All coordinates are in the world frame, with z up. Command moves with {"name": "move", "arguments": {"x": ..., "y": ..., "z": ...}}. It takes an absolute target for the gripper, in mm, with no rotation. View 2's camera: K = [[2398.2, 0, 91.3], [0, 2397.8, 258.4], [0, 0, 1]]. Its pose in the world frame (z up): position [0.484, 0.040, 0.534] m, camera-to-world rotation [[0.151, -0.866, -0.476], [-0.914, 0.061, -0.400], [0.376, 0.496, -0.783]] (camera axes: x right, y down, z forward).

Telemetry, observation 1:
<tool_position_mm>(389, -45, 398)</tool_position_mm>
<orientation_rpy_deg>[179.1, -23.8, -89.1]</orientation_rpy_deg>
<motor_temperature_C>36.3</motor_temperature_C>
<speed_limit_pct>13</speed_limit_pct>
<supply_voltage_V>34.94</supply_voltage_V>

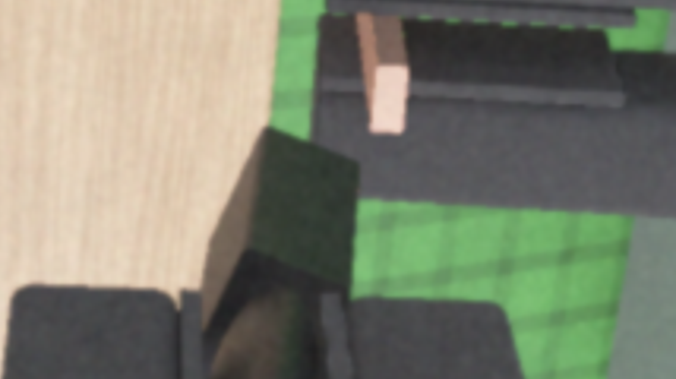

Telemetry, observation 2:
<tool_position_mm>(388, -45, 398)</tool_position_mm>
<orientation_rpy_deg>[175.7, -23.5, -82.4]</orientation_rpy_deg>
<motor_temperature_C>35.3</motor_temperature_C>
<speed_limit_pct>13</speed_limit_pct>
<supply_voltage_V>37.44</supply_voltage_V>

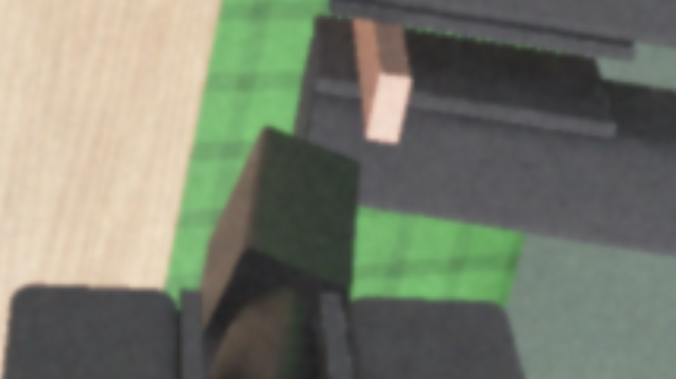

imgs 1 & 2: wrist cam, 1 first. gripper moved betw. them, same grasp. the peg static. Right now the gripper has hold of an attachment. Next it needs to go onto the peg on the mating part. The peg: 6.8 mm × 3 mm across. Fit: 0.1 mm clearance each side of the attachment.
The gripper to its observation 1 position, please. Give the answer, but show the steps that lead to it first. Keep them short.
Now at (388, -45, 398)
Move by (1, 0, 0)
x: 388 + 1 = 389
y: -45 + 0 = -45
z: 398 + 0 = 398
So: {"name": "move", "arguments": {"x": 389, "y": -45, "z": 398}}
